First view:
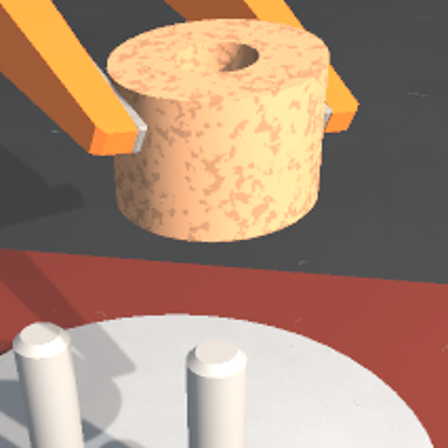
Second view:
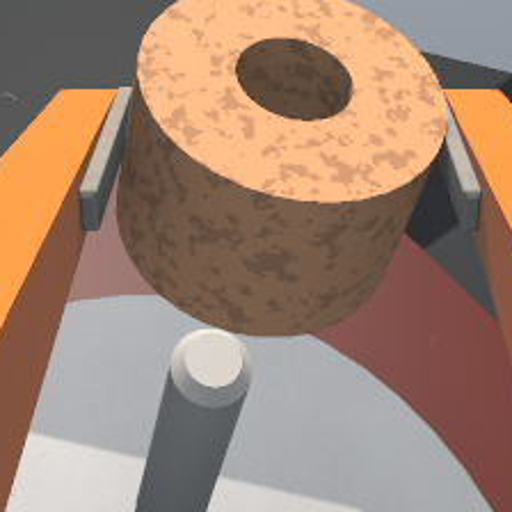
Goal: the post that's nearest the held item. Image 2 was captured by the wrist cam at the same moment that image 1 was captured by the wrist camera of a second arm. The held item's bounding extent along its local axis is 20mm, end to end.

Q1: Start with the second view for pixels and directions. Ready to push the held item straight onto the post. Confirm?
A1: Yes. It's lined up and straight, so guide it straight on.

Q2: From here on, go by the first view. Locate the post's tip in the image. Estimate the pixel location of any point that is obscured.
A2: (216, 351)

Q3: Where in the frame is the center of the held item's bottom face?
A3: (216, 192)

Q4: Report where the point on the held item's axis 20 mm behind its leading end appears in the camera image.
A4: (216, 59)

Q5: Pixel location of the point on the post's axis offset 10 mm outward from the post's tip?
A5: (215, 303)

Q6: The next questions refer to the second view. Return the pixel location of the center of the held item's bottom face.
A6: (256, 211)

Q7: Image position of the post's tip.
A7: (213, 359)

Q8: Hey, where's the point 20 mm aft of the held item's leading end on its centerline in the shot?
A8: (294, 80)

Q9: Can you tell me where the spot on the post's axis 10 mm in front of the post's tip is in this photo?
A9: (226, 314)

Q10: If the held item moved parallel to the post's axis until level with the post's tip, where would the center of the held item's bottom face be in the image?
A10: (213, 359)

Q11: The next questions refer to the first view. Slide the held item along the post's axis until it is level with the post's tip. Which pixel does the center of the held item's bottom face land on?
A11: (216, 351)
